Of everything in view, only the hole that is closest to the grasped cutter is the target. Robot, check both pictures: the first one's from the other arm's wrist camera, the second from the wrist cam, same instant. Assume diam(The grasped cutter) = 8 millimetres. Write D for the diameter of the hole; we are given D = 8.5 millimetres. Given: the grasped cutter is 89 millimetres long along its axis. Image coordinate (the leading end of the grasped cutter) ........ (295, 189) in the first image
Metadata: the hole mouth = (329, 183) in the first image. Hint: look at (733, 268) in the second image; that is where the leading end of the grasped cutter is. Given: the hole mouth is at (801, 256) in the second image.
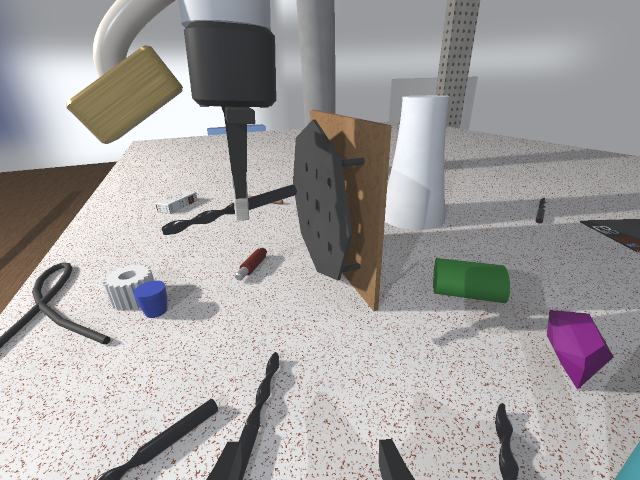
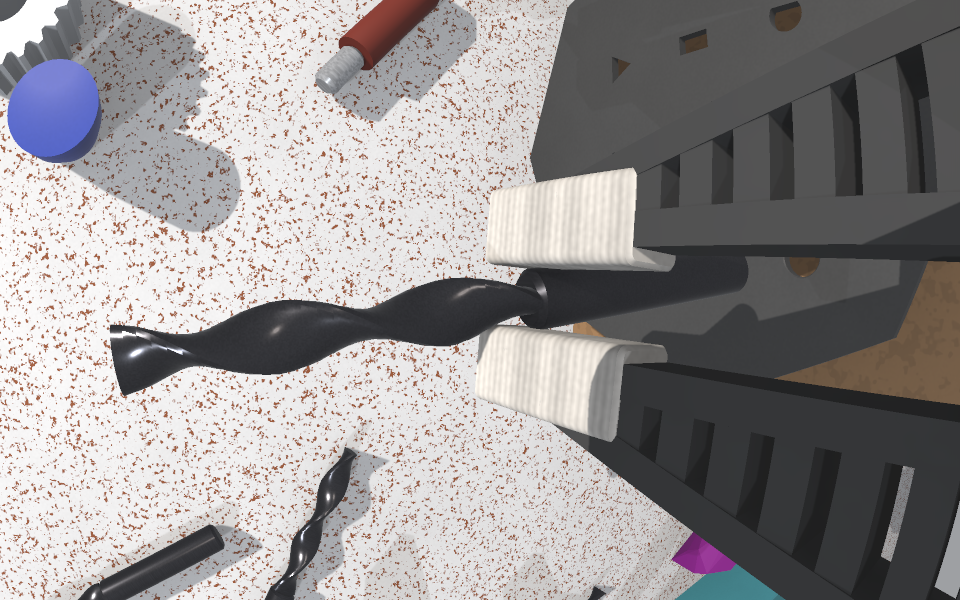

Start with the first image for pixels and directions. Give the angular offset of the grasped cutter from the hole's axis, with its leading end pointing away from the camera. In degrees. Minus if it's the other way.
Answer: 5
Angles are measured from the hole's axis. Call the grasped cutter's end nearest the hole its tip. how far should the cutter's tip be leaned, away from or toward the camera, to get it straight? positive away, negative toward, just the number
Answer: -5°
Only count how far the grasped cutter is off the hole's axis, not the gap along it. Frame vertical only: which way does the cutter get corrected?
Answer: Toward the top
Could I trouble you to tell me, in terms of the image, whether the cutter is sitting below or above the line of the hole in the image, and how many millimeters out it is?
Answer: Below, 1 mm
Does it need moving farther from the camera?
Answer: Yes.
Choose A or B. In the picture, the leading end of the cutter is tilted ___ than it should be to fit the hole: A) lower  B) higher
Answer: B
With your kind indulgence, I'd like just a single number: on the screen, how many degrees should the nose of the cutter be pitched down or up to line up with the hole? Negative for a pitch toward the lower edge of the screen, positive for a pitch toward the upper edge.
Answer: -9°
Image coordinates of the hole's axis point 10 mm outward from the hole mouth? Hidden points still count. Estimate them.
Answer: (316, 185)
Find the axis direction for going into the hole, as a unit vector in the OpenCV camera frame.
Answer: [0.94, -0.17, 0.30]
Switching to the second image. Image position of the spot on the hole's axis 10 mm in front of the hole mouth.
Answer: (780, 253)
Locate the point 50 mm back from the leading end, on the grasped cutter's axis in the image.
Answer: (452, 311)
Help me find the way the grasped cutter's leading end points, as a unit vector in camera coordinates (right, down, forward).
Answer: [0.91, -0.13, 0.40]
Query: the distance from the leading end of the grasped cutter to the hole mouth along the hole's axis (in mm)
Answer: 28 mm
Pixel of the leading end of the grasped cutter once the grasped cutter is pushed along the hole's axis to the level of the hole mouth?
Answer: (801, 274)
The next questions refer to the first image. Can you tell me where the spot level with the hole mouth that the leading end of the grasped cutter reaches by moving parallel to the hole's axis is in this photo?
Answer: (331, 184)
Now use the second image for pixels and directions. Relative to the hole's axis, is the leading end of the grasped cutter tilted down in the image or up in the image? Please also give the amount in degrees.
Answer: up, 8°
